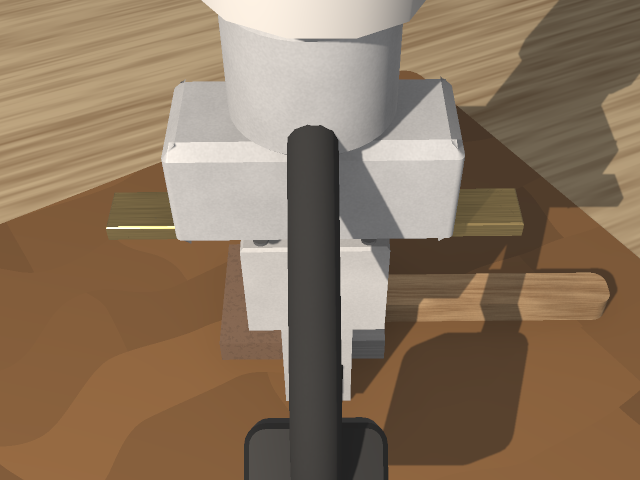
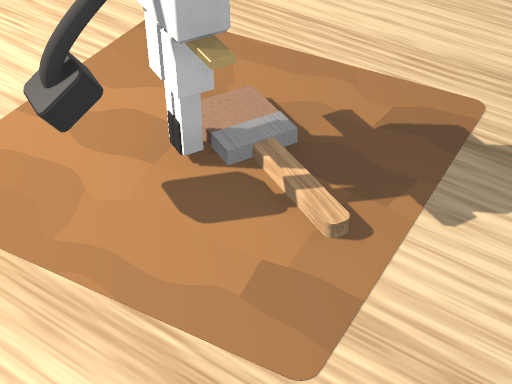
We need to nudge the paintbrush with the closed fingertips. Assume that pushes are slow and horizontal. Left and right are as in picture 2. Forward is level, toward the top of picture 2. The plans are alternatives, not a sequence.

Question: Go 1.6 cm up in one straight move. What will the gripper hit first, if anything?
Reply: Nothing

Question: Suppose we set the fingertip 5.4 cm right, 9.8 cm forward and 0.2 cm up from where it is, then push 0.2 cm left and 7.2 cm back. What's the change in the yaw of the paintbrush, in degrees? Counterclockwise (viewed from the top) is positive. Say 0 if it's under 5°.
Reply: 13

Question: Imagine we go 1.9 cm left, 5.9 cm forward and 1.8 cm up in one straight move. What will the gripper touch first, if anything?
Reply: Nothing

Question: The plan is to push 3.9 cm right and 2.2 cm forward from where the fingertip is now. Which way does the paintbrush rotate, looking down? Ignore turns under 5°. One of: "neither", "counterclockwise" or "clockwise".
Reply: clockwise

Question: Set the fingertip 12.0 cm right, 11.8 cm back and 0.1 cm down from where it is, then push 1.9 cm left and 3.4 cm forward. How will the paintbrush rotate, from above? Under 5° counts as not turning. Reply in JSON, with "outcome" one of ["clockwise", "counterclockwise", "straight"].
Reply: {"outcome": "straight"}

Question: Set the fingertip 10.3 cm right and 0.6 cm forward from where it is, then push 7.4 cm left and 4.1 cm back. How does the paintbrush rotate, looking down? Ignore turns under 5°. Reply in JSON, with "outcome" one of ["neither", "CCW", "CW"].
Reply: {"outcome": "CW"}

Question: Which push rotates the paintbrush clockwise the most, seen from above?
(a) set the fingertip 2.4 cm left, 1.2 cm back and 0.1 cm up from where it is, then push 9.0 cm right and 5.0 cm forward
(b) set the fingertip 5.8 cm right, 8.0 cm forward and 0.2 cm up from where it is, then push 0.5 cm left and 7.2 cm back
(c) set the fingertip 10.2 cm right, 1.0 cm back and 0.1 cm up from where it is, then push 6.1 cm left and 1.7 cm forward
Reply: (a)

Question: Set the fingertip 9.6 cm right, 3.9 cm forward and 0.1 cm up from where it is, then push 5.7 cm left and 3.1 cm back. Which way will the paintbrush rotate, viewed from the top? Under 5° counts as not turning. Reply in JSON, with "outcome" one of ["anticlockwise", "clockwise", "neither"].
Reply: {"outcome": "anticlockwise"}

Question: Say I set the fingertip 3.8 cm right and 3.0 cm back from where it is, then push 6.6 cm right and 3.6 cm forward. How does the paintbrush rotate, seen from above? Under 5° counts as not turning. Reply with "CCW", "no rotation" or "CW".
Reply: CCW

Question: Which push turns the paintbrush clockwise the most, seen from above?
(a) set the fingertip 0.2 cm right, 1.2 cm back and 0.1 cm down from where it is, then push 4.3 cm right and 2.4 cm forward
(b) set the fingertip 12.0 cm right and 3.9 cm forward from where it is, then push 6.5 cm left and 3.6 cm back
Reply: (a)
